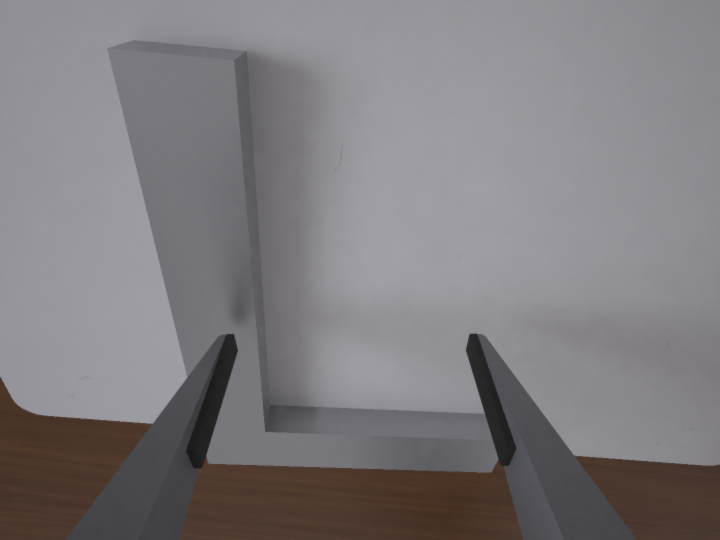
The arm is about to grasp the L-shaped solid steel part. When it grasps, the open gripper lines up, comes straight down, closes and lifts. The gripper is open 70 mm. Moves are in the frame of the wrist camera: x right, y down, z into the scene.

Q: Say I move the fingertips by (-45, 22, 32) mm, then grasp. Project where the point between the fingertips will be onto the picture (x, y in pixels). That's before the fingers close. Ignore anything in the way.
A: (236, 383)

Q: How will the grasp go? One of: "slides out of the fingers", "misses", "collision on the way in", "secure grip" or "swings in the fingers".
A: secure grip
